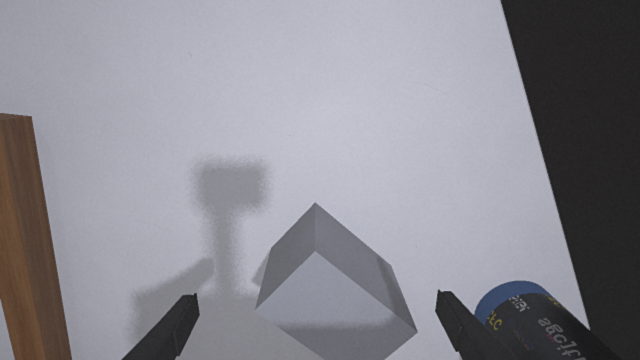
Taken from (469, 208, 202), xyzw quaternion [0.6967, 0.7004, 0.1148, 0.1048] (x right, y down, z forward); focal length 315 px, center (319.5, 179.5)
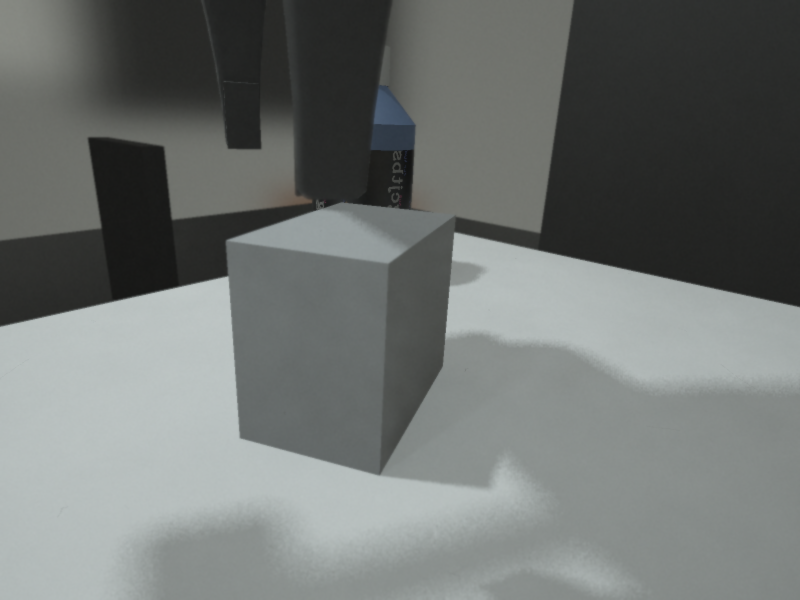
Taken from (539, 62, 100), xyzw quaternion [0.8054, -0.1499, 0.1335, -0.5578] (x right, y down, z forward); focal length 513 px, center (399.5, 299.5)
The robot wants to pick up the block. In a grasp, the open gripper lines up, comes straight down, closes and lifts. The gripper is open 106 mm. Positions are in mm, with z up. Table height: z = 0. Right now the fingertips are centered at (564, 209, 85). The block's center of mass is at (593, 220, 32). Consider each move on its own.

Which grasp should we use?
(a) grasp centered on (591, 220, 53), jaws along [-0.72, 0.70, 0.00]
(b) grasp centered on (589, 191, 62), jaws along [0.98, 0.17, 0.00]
(a)

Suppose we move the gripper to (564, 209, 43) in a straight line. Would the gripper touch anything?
No.

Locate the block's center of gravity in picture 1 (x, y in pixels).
(334, 284)

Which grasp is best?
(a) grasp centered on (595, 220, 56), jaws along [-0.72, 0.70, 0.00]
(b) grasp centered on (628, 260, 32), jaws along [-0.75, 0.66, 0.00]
(a)

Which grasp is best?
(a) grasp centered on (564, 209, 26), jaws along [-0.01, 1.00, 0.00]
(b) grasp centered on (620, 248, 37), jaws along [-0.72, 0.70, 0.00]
(b)

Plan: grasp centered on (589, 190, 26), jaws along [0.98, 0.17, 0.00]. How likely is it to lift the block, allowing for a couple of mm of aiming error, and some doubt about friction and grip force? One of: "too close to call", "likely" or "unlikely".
unlikely

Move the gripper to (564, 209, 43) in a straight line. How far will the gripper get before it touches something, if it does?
All the way

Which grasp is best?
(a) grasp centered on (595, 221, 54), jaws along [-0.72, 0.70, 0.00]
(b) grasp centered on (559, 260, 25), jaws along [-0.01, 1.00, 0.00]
(a)

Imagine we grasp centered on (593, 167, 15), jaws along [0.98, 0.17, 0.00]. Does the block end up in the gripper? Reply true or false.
false

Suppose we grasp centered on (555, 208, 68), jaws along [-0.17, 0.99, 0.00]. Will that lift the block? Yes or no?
No

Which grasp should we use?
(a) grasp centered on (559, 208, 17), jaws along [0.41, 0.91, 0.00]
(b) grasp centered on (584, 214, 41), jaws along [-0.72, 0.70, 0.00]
(b)
